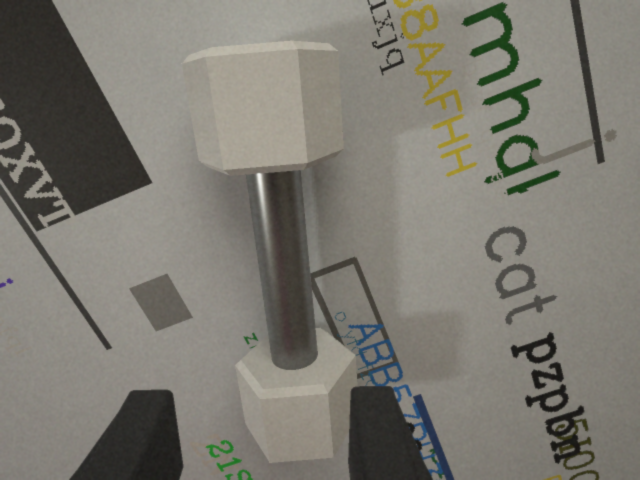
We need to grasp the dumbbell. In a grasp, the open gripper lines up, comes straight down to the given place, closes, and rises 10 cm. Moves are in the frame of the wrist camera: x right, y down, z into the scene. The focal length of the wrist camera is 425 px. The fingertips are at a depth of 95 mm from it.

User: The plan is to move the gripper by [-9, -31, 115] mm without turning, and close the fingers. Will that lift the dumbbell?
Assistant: Yes
